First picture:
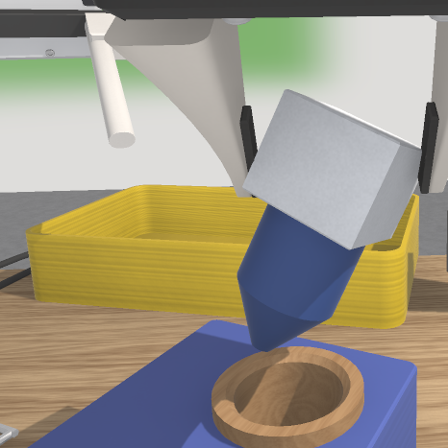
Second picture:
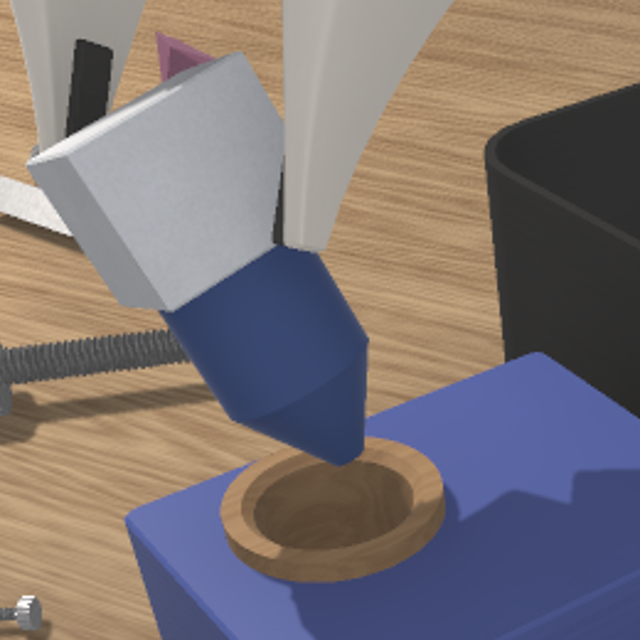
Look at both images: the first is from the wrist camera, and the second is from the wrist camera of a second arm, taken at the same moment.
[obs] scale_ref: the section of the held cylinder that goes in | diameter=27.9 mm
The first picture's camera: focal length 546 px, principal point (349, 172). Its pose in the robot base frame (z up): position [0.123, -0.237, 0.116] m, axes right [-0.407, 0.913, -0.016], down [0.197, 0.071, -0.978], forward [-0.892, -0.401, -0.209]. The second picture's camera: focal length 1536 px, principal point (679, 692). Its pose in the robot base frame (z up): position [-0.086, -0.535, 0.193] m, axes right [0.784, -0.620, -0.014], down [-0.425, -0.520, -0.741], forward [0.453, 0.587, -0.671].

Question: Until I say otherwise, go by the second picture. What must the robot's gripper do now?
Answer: Swing the held cylinder's back end 21.0° right and 15.3° towards the camera, pivoting on its lower end. Shift the held cylinder 4.3 mm left and 5.8 mm away from the camera. Then slide it straight in.

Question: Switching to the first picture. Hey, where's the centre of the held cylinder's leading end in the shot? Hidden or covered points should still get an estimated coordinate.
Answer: (261, 345)

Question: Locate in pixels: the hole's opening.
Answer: (288, 385)

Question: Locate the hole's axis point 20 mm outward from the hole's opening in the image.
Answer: (285, 317)

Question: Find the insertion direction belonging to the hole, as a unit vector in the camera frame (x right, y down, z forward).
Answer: [0.02, 0.98, 0.21]

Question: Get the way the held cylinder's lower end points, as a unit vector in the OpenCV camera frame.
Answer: [-0.42, 0.90, 0.13]

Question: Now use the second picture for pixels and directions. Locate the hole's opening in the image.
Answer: (332, 495)

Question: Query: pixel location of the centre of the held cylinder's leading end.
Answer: (349, 457)

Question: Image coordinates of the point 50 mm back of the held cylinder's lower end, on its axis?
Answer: (188, 201)

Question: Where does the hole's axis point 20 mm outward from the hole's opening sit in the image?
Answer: (314, 403)

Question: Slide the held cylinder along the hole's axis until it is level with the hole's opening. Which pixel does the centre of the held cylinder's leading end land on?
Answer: (359, 509)

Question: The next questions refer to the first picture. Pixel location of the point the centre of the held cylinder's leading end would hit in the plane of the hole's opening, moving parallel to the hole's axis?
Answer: (263, 383)
